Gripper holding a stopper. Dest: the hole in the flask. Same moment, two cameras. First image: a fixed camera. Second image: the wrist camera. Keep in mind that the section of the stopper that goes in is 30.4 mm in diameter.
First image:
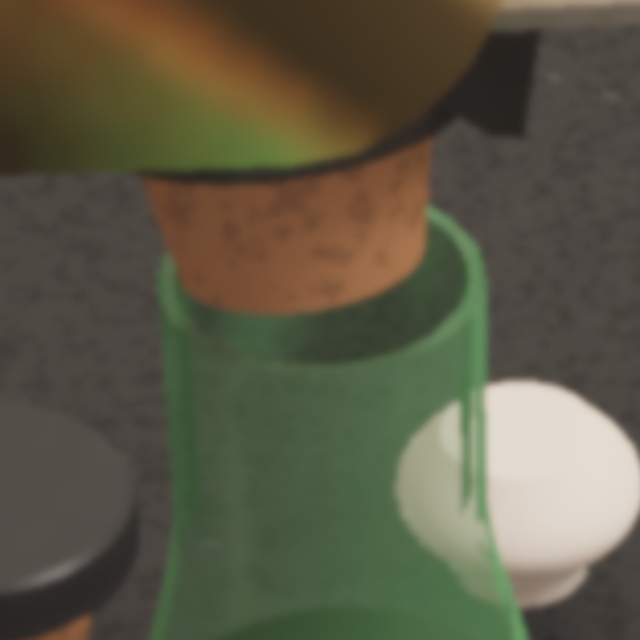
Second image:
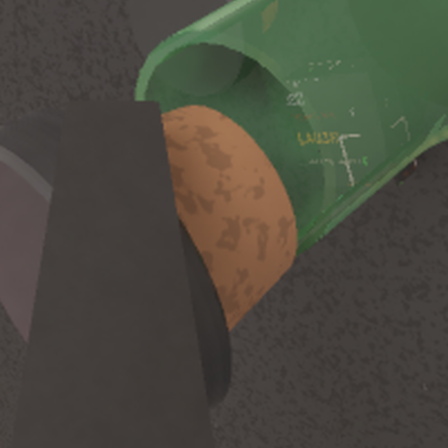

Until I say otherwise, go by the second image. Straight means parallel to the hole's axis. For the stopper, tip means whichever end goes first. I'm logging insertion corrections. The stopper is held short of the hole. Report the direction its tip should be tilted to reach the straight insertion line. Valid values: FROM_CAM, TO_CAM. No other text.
FROM_CAM
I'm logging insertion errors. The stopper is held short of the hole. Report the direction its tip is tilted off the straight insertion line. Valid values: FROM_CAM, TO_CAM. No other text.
TO_CAM
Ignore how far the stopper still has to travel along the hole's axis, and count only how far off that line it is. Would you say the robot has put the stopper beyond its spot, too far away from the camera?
No
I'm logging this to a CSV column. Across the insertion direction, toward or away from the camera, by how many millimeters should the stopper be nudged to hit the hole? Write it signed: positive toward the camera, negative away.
-1.4
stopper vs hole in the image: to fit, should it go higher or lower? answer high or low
high
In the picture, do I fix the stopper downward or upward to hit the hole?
Fix it upward in the picture.
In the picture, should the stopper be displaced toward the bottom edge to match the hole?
No
